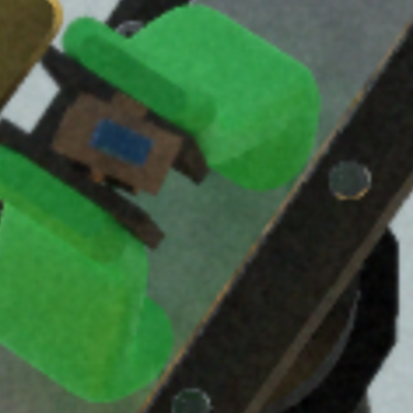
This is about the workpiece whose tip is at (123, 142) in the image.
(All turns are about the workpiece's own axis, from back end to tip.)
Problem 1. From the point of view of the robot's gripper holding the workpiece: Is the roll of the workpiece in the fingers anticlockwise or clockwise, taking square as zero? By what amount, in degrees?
Clockwise, 10°
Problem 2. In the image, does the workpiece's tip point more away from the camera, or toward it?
Toward
